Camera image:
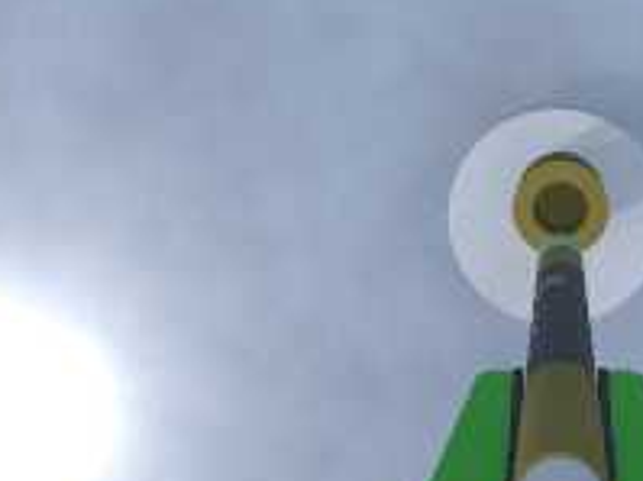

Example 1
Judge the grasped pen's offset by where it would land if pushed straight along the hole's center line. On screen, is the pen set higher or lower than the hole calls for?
lower

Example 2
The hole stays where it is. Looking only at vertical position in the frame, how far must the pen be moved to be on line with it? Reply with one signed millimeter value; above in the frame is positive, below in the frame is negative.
+5.6 mm

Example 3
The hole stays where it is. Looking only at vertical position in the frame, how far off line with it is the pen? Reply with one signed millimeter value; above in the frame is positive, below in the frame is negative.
-5.6 mm
